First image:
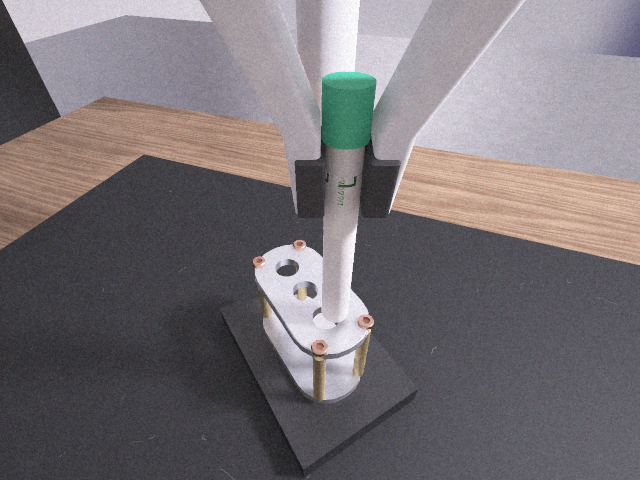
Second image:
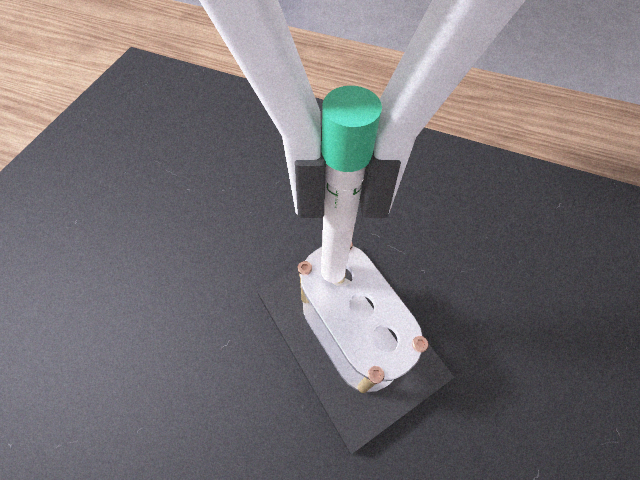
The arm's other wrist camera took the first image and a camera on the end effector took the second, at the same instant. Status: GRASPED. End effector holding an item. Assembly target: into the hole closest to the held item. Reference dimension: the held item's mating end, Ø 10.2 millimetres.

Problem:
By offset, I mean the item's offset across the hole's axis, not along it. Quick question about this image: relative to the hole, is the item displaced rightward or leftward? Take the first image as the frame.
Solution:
It's displaced rightward.
